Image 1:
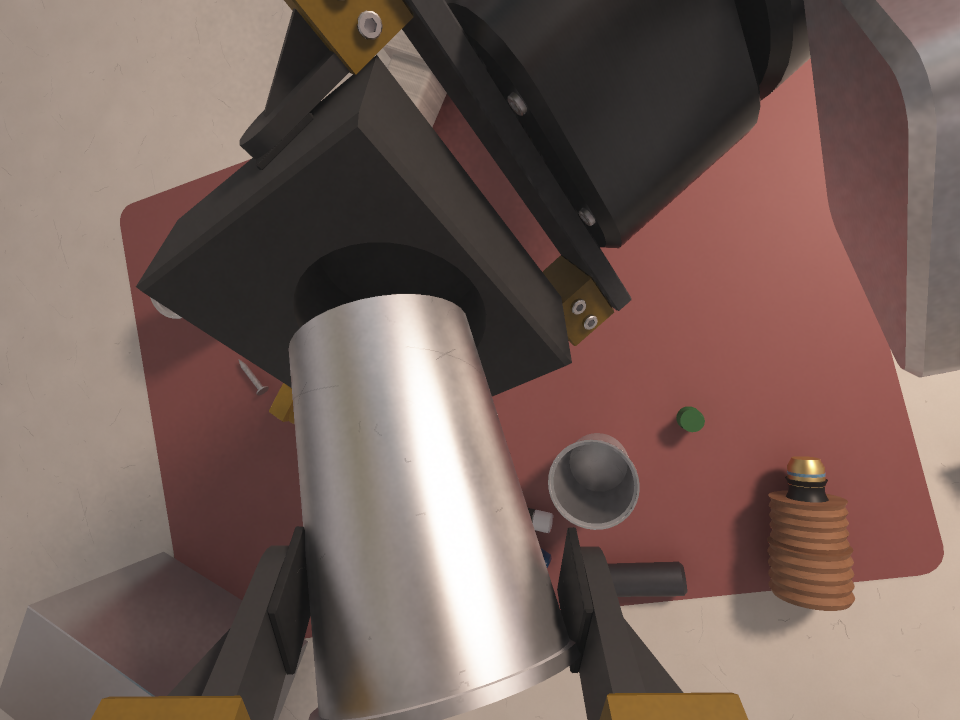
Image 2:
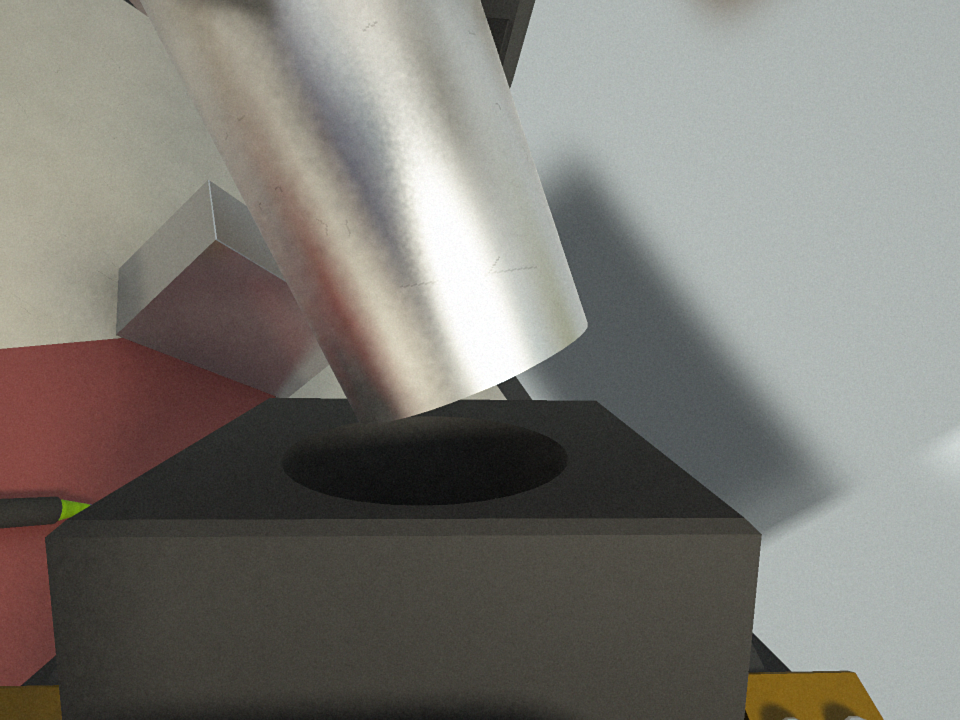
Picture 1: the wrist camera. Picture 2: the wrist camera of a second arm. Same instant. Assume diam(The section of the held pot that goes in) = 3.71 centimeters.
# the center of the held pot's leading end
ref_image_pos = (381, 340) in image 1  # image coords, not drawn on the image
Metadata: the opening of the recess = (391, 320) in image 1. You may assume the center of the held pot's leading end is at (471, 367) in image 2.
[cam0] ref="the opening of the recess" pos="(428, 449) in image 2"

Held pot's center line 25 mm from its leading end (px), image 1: (405, 455)
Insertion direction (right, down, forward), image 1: [-0.01, -0.75, 0.66]
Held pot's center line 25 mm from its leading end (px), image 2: (405, 211)
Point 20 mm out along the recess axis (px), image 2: (429, 328)
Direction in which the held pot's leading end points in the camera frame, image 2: [0.38, 0.91, 0.16]
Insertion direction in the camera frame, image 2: [-0.02, 0.99, 0.13]
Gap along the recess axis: 15 mm
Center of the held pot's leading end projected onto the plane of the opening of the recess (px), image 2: (469, 459)
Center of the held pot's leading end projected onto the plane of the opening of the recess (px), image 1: (388, 294)

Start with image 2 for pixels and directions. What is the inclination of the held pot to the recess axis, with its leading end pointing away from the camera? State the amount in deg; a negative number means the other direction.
1

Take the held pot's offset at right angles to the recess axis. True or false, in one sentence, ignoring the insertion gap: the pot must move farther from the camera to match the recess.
True, it must move farther from the camera.

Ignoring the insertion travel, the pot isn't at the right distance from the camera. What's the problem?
It's too close to the camera.

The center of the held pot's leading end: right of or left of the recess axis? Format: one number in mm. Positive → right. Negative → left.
7

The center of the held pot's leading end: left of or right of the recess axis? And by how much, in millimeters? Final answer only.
7 mm right

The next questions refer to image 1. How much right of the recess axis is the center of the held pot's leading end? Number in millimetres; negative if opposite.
-1

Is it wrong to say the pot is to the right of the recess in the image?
Yes
